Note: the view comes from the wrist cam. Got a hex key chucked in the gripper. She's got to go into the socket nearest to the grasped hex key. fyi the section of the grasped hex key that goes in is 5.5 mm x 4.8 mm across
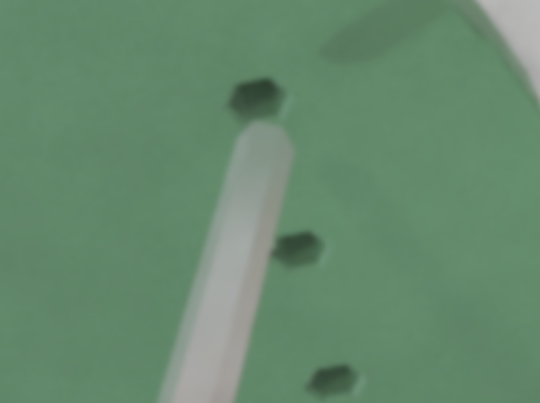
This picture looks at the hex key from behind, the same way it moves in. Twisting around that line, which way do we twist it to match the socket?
Counterclockwise.
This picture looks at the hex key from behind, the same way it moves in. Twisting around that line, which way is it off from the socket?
Clockwise.
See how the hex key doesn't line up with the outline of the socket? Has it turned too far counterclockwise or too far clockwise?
clockwise
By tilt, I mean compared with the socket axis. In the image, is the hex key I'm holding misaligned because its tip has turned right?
Yes
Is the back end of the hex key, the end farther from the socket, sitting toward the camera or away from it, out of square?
Toward the camera
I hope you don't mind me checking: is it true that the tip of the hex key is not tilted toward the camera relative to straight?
Yes
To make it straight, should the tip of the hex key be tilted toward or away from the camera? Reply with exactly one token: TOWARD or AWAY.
TOWARD
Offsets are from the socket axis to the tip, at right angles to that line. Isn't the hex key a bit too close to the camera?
Yes
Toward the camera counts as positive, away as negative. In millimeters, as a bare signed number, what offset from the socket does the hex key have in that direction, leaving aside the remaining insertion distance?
2
